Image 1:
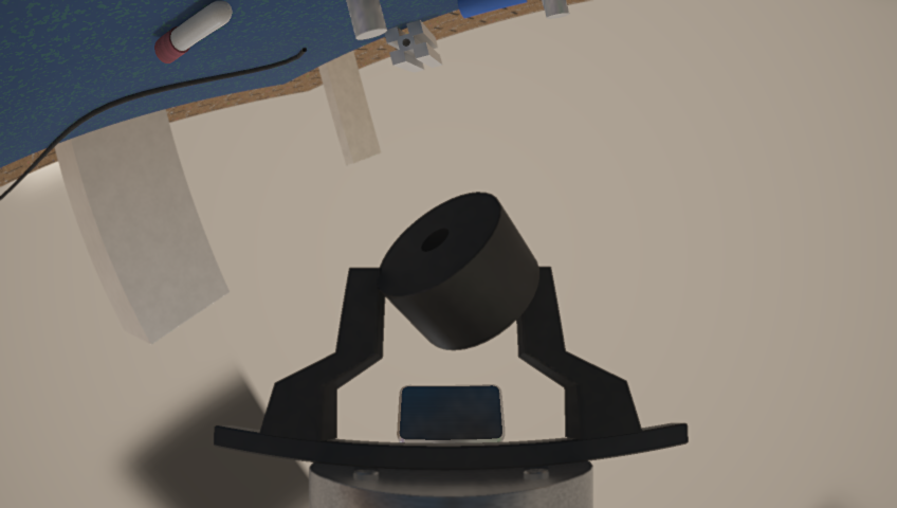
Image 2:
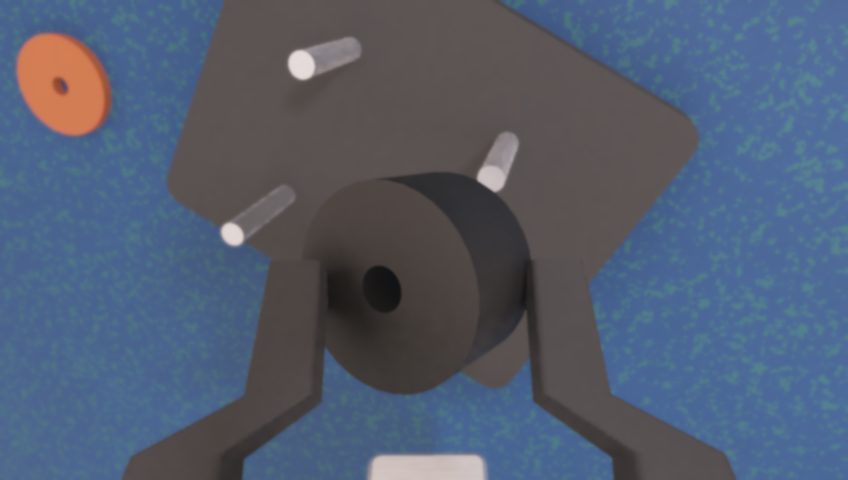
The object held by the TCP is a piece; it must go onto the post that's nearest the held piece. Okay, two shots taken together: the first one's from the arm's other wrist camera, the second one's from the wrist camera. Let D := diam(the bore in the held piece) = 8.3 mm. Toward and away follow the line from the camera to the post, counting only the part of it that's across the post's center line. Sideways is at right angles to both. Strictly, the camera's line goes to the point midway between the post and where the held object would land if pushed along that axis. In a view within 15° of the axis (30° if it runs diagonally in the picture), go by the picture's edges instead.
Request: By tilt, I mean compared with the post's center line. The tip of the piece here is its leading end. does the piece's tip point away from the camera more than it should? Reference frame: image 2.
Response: yes
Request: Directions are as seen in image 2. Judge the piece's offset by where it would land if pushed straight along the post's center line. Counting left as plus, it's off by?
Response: 1 mm
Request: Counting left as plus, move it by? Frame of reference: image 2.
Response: -1 mm
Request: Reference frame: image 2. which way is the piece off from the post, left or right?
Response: left
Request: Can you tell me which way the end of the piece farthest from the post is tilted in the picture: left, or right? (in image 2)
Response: Left
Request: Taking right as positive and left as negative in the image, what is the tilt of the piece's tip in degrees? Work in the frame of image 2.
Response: 22°
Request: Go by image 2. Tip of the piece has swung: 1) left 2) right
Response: 2
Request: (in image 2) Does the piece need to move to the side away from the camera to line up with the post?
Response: No
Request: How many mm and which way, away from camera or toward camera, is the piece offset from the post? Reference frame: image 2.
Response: 2 mm away from the camera.
